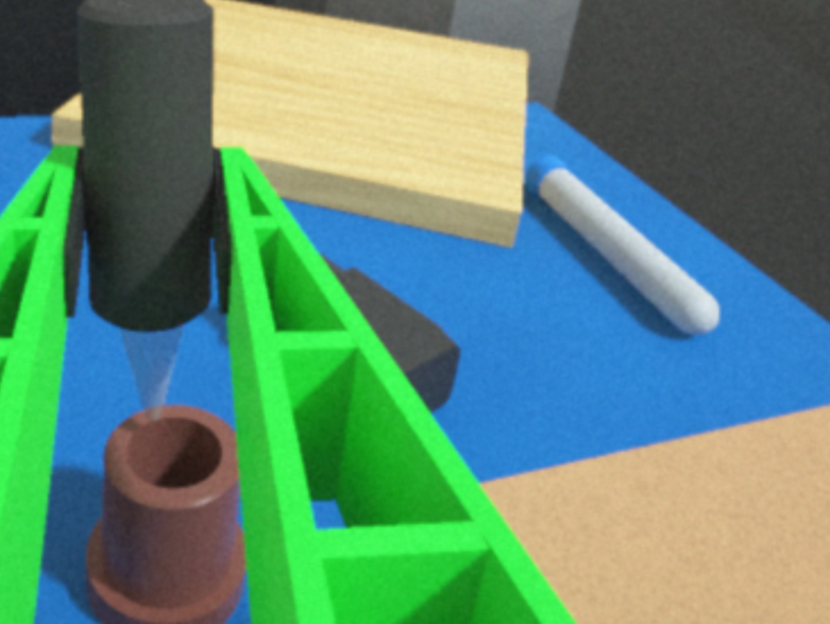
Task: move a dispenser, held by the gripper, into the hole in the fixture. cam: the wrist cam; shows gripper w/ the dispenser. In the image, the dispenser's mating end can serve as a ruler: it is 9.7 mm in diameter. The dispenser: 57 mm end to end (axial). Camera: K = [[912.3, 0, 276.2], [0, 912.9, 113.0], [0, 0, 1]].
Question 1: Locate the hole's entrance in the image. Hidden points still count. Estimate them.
[174, 451]
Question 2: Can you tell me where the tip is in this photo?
[153, 416]
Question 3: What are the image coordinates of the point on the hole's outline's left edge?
[125, 450]
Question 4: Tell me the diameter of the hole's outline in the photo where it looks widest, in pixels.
96 px
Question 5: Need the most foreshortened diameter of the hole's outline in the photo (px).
71 px
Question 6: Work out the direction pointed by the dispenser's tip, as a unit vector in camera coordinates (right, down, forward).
[-0.03, 0.95, 0.32]
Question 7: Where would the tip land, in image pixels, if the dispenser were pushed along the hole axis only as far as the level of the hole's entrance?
[151, 436]
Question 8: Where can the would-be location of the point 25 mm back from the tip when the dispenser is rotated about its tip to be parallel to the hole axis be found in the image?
[161, 258]
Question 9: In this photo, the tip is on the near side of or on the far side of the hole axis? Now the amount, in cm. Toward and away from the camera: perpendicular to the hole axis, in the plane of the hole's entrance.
far side, 0.26 cm
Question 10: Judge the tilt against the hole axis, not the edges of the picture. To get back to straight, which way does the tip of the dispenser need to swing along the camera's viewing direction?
Away from the camera
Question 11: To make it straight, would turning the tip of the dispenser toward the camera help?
No
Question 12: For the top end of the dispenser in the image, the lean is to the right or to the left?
left
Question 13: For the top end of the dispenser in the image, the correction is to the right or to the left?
right
